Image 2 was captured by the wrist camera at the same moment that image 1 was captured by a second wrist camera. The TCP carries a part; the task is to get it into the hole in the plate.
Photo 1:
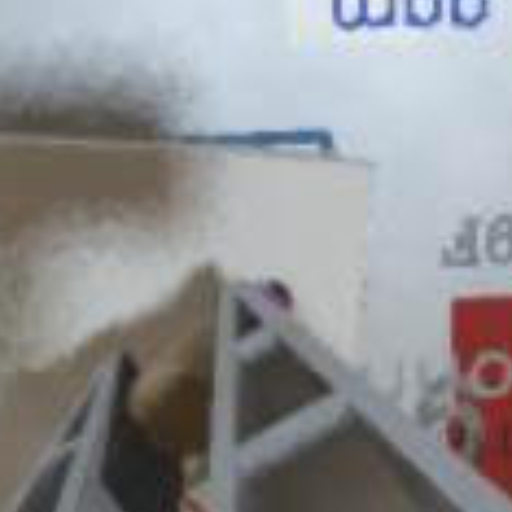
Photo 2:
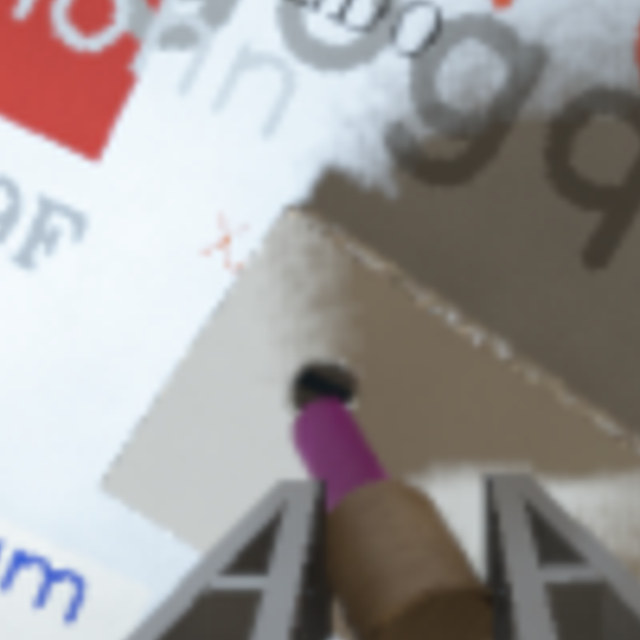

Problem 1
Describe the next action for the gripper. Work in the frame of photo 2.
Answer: Swing the part's rear end 19 deg left and 7 deg to the near side, pivoting on its tip. Shift the part 1.8 mm to the near side. Then slide it straight in.
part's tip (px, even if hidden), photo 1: [265, 306]
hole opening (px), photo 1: [268, 302]
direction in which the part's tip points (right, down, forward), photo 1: [0.32, -0.36, 0.88]
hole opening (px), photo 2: [323, 395]
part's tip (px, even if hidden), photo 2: [320, 425]
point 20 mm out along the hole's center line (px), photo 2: [313, 450]
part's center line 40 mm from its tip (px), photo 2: [420, 616]
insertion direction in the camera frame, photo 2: [-0.03, -0.38, 0.92]
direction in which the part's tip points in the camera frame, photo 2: [-0.32, -0.52, 0.79]
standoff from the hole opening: 6.0 mm
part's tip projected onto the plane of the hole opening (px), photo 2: [323, 409]
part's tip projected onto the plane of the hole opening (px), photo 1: [263, 294]

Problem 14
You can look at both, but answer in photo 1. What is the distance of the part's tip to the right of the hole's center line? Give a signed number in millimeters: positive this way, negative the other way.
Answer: -0.6
